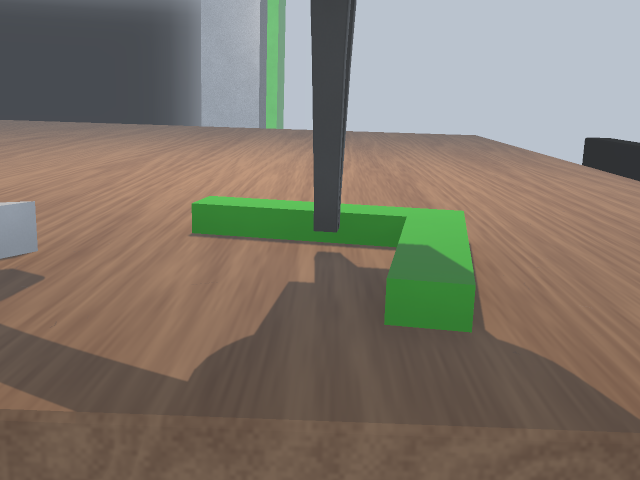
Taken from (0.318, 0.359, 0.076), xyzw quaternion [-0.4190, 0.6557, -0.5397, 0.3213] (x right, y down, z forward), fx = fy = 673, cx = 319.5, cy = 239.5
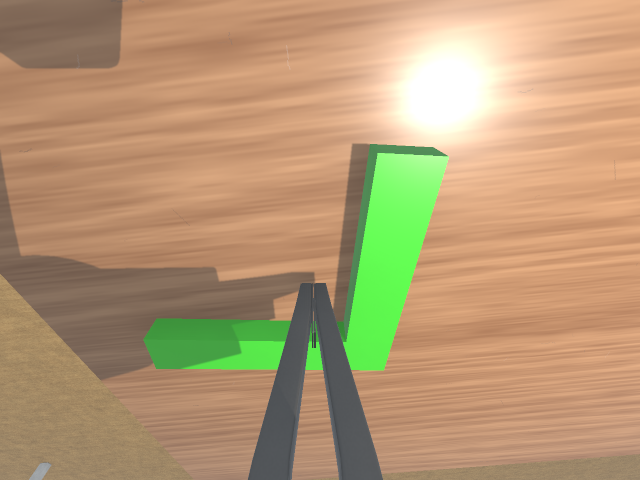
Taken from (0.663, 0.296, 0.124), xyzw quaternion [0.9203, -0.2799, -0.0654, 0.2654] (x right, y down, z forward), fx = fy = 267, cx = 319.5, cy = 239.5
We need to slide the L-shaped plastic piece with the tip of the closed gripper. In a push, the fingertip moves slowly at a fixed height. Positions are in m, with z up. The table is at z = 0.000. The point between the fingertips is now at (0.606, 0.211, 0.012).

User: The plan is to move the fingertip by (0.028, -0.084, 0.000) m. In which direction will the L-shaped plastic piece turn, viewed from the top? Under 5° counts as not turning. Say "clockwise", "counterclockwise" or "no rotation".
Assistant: clockwise
